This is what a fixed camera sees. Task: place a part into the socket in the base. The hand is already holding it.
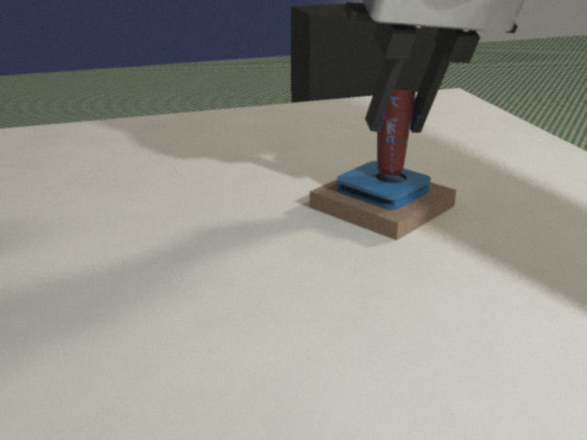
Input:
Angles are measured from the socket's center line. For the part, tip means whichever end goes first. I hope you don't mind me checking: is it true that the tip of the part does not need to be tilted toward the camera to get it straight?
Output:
Yes

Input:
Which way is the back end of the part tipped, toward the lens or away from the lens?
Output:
Away from the lens

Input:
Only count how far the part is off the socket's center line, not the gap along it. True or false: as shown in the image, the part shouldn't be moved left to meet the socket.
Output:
True

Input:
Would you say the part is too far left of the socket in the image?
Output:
Yes

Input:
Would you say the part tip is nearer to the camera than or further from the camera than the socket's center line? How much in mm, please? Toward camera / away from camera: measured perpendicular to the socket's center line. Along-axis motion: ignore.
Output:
nearer, 1.4 mm

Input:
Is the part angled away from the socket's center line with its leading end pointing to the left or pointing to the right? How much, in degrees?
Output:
left, 1°

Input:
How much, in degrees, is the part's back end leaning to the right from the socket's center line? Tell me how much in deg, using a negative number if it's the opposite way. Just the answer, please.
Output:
1
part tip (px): (389, 175)
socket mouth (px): (391, 177)
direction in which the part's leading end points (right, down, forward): [-0.06, 0.99, 0.15]
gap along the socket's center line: 2.2 mm
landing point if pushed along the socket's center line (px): (389, 177)
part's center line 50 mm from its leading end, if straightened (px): (393, 111)
